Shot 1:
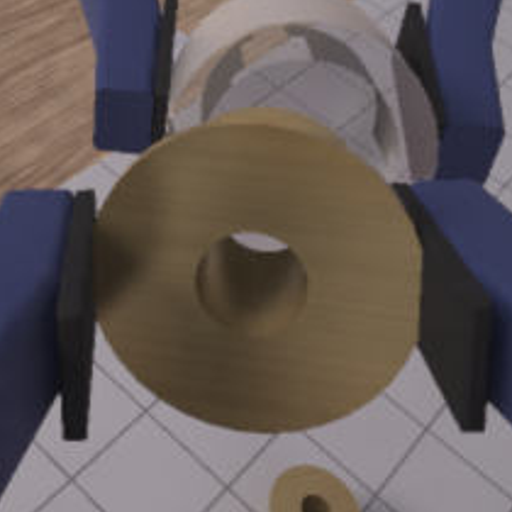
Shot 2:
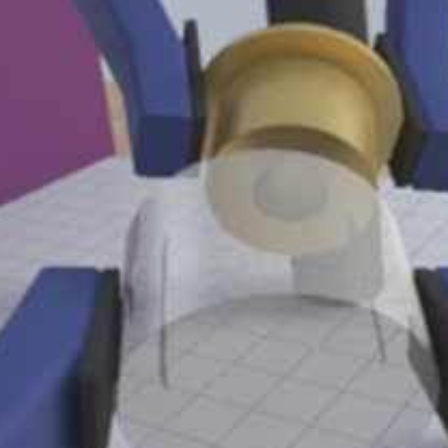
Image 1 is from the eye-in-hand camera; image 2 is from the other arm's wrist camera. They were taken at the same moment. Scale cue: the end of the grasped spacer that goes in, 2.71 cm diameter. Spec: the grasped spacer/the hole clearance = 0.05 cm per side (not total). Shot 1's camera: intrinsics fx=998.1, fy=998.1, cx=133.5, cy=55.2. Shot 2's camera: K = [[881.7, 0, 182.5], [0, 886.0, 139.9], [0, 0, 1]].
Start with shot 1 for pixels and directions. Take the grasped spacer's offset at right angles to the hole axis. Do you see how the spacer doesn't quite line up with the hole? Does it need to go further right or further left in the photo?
It needs to go further right.
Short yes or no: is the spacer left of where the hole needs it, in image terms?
Yes
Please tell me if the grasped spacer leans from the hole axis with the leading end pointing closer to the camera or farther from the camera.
Farther
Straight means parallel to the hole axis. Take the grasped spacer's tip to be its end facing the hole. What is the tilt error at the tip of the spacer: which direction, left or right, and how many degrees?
Right, 7°
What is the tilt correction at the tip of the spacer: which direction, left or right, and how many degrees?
Left, 7°
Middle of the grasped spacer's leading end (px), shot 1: (265, 207)
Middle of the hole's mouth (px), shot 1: (300, 153)
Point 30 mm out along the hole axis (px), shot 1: (326, 249)
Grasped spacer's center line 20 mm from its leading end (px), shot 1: (252, 279)
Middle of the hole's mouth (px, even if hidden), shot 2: (260, 257)
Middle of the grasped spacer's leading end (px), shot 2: (290, 193)
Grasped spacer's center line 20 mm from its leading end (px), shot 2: (295, 119)
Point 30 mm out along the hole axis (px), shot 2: (248, 130)
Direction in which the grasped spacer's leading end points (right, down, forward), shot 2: [-0.14, 0.61, -0.78]
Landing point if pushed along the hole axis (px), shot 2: (301, 267)
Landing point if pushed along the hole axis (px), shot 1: (257, 161)
